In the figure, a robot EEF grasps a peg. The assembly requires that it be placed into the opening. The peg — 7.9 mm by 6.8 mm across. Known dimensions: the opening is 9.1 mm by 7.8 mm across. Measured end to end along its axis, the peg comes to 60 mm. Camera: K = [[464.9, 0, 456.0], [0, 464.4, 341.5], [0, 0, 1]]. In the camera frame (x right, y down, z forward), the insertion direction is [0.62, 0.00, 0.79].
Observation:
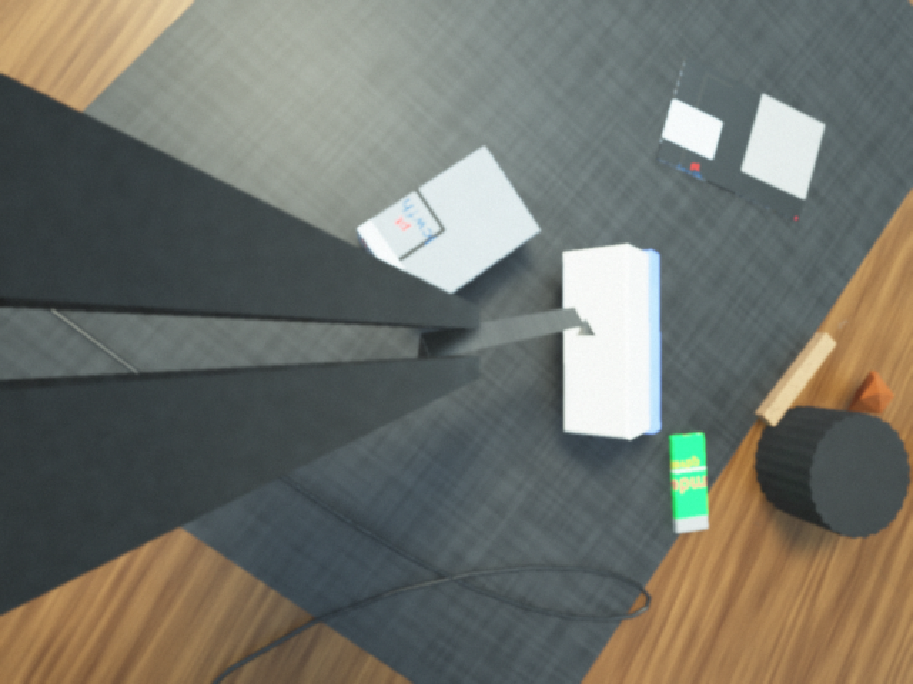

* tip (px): (576, 319)
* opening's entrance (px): (585, 329)
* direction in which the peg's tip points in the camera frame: [0.84, -0.16, 0.52]
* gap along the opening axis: 30.9 mm
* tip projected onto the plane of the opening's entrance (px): (609, 322)
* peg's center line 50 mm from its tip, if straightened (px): (495, 312)
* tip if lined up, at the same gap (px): (550, 327)
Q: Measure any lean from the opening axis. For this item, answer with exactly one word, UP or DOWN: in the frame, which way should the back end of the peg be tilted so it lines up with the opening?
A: UP
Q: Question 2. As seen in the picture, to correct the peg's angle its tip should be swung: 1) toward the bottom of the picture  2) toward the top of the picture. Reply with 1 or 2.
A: 1
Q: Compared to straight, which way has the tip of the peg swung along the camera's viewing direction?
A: Toward the camera
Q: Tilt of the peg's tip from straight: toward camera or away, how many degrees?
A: Toward, 18.9°
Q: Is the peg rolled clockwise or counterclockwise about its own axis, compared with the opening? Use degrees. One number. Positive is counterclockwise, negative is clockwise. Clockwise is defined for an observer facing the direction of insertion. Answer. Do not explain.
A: -0.4
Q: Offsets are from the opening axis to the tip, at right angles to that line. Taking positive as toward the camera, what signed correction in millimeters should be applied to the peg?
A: -9.4 mm
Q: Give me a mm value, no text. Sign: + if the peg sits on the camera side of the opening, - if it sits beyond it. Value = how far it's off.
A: 9.4
